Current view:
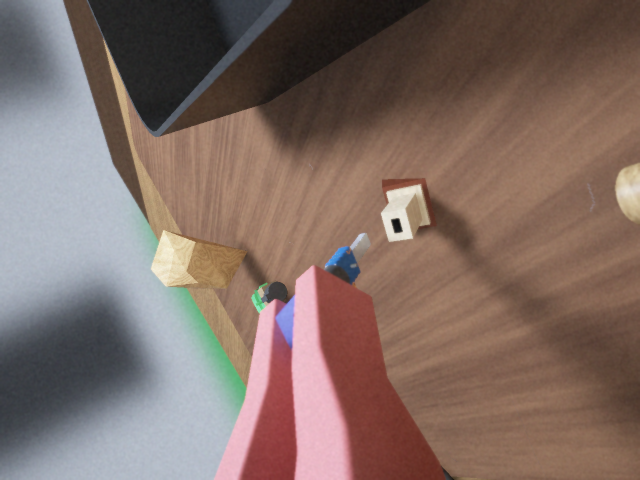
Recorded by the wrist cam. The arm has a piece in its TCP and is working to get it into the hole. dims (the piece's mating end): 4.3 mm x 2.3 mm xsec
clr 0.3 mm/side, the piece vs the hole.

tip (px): [365, 239]
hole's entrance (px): [396, 225]
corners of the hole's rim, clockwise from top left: [390, 219], [399, 217], [403, 232], [394, 233]
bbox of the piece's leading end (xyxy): [359, 232, 371, 246]
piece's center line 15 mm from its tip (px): [349, 260]
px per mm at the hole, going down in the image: 3.0
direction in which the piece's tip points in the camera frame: [0.39, -0.42, 0.82]
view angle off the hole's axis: 25.0°
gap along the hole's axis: 2.5 mm
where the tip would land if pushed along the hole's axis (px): [367, 236]
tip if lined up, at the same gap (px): [394, 228]
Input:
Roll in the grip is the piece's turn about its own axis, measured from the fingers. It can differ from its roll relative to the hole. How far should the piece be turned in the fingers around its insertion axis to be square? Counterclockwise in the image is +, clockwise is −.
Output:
24.3°
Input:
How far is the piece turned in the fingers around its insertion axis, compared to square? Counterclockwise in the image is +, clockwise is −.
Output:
-24.3°
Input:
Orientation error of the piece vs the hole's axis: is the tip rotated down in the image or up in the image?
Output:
up
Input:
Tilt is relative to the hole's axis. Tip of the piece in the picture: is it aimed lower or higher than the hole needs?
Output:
higher
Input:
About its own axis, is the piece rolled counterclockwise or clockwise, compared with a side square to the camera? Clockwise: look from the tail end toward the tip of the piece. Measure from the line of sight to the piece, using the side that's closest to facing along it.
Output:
clockwise
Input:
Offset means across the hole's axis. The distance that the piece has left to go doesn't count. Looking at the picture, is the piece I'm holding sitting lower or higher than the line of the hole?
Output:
lower
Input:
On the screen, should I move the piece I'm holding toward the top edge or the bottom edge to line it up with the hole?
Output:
top
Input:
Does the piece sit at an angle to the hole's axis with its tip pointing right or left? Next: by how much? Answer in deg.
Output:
right, 1.0°
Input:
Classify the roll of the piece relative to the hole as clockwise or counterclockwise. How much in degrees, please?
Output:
counterclockwise, 4.8°
